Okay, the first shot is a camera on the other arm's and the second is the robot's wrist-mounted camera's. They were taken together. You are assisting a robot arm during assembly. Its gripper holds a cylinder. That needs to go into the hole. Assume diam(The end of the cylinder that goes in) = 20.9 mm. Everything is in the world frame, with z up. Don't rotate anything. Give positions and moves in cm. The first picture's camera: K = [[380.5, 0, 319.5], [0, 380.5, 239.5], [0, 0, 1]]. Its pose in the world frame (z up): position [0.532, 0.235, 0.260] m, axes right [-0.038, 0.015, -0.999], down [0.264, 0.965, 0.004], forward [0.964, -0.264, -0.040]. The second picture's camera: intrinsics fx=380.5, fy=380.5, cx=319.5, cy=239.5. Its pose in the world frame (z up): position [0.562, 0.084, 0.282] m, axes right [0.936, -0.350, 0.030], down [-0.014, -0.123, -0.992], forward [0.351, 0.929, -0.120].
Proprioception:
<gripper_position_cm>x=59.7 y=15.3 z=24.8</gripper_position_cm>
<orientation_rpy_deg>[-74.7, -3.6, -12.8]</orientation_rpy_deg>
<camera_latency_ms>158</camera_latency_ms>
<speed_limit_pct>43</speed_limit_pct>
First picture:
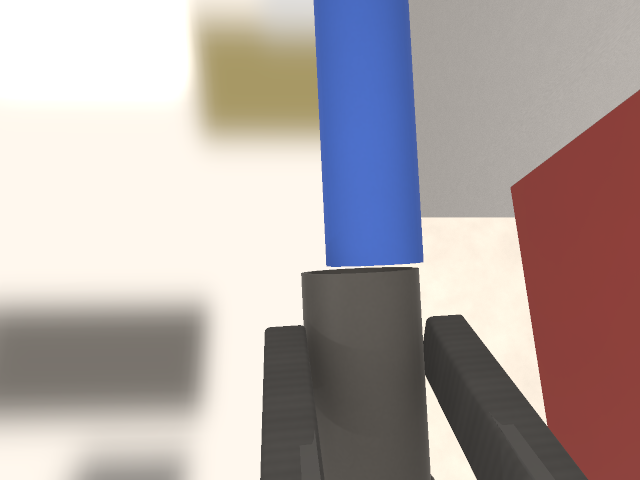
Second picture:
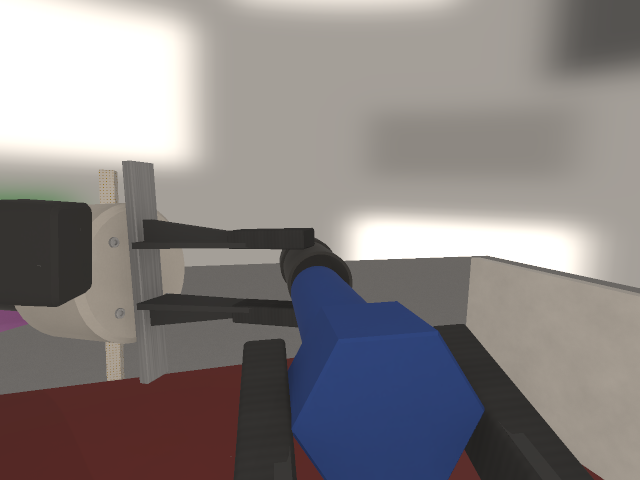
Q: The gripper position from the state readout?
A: x=59.7 y=15.3 z=24.8
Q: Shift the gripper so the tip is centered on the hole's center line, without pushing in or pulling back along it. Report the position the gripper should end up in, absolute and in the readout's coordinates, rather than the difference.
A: x=59.8 y=15.3 z=25.1
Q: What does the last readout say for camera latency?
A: 158 ms
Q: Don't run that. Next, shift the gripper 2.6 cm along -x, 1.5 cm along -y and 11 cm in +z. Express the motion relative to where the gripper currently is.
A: x=-2.6 y=-1.5 z=11.0
